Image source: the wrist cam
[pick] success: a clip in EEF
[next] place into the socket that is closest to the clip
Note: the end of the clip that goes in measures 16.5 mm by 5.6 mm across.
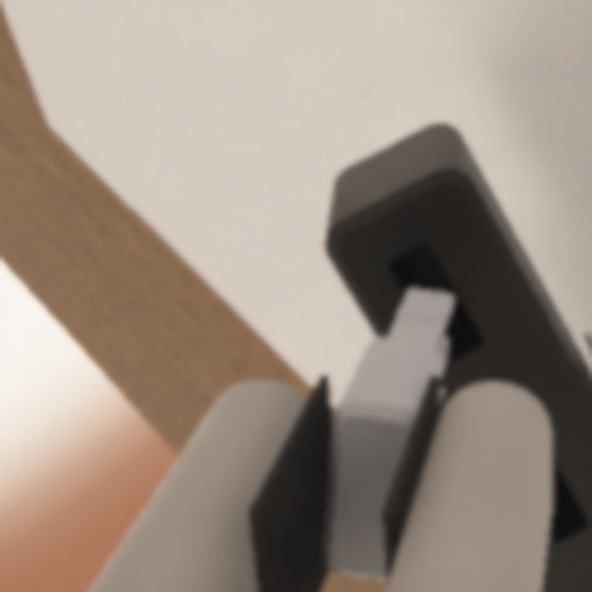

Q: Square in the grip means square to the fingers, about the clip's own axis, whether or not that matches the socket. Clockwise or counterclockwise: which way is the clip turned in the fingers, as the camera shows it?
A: clockwise
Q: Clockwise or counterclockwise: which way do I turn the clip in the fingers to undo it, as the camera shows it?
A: counterclockwise
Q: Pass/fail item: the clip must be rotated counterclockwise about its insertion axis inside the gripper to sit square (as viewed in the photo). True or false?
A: True
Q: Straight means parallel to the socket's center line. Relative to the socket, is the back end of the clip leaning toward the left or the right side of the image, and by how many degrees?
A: Toward the left side, 12 degrees
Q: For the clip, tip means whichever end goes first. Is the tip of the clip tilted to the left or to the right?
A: The tip is tilted to the right.
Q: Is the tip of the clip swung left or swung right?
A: It's swung right.
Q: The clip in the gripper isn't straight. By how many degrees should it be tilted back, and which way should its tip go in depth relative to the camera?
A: 3°, tip away from the camera
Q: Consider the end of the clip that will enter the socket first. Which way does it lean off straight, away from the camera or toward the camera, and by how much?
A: Toward the camera, 3°
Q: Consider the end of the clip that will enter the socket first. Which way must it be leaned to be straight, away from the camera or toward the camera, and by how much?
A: Away from the camera, 3°
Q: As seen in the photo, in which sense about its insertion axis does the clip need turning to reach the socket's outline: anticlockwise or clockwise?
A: anticlockwise
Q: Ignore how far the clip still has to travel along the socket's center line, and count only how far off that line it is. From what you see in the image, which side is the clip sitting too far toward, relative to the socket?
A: The left
